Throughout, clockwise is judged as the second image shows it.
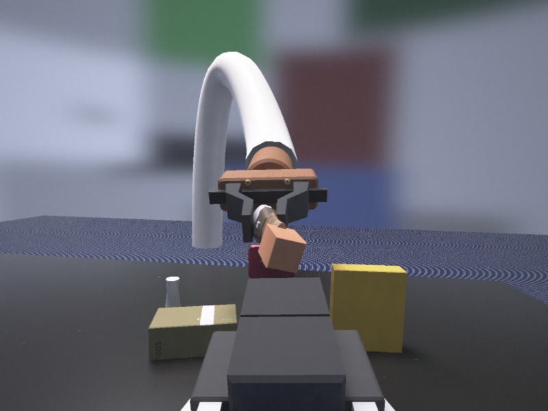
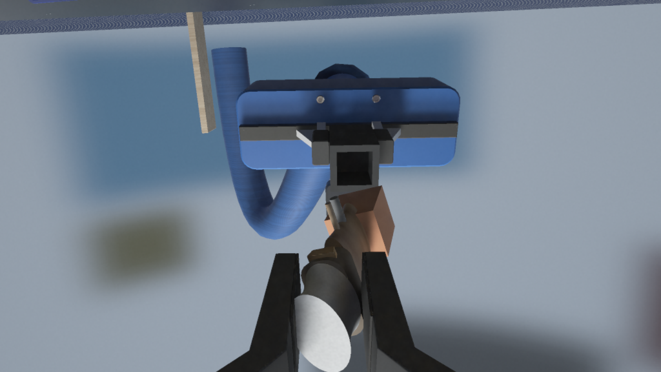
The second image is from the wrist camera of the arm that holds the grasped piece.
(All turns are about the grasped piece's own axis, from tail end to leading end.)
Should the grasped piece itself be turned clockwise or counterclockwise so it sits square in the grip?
clockwise
